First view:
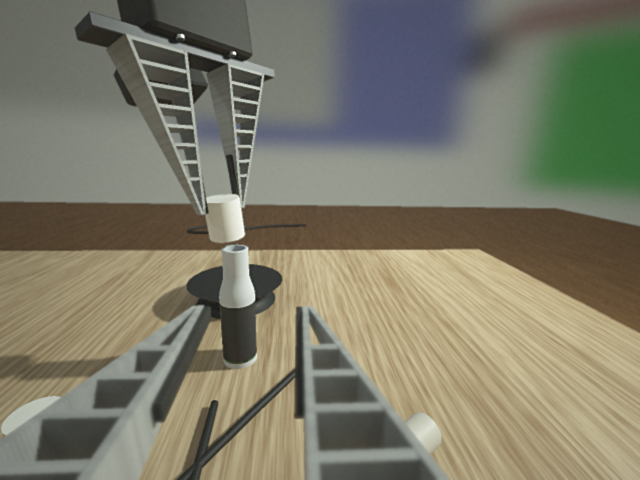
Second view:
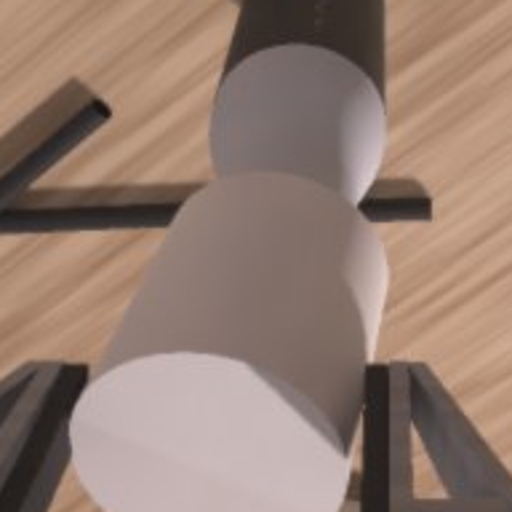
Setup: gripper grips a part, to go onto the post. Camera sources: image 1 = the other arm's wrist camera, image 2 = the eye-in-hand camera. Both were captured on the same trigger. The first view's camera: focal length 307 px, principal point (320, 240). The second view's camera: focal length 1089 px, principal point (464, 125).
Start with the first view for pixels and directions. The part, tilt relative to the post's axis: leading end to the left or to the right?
right
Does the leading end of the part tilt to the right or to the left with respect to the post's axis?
right
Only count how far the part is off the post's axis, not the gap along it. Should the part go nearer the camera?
Yes
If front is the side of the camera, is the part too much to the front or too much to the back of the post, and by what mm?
Too much to the back, 7 mm.
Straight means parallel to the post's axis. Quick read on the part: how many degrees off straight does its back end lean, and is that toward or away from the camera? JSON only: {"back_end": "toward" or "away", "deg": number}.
{"back_end": "toward", "deg": 4.9}
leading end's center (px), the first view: (227, 236)
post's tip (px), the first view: (234, 248)
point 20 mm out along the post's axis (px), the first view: (233, 218)
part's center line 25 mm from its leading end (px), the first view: (221, 200)
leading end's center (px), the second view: (277, 265)
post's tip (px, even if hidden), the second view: (277, 288)
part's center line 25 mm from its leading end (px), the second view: (211, 451)
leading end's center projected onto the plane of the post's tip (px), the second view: (282, 228)
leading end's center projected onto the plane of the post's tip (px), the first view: (228, 245)
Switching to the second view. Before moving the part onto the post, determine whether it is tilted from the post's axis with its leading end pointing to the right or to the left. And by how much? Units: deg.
right, 7.3°
